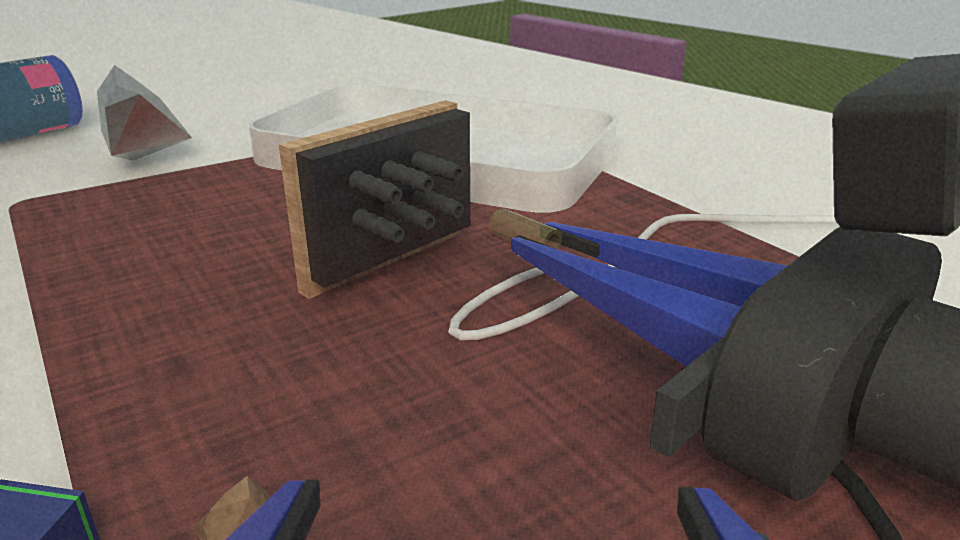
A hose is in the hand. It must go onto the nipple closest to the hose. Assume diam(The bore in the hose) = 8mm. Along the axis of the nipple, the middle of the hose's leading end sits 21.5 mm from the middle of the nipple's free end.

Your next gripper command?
Move the hose 1.5 mm toward the bottom of the picture and 0.5 mm to the far side. Then slide it straight on.
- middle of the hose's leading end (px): (498, 222)
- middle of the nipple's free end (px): (458, 210)
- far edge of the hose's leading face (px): (506, 225)
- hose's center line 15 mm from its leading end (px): (527, 234)
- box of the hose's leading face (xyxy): [488, 208, 508, 236]
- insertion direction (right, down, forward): [-0.72, -0.32, 0.62]
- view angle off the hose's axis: 52 degrees
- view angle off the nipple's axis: 49 degrees
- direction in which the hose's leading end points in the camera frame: [-0.72, -0.34, 0.61]
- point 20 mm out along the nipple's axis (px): (494, 225)
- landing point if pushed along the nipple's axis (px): (459, 207)
